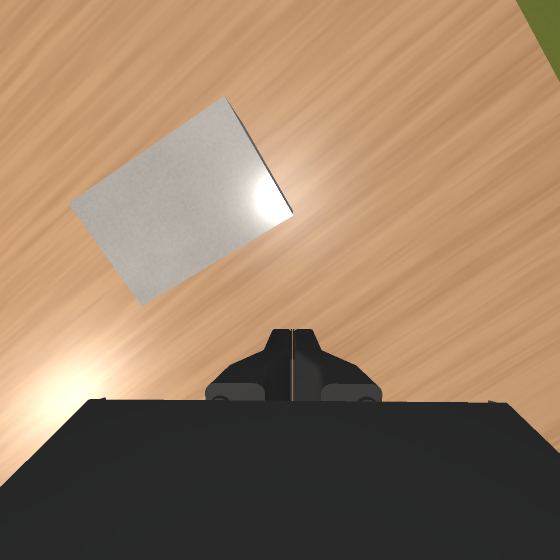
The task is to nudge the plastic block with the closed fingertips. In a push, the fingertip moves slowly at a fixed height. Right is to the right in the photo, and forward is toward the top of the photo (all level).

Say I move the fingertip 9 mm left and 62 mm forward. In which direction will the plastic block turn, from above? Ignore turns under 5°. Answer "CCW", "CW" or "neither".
CCW

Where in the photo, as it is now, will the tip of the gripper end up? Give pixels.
(267, 188)

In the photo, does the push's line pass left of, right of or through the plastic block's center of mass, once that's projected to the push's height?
Right of it

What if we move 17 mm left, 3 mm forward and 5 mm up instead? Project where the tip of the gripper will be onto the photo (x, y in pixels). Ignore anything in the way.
(245, 356)

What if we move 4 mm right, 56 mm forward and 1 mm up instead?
(307, 204)

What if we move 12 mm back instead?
(292, 385)

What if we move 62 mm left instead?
(132, 354)

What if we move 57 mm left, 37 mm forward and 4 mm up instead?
(130, 263)

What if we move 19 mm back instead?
(292, 402)
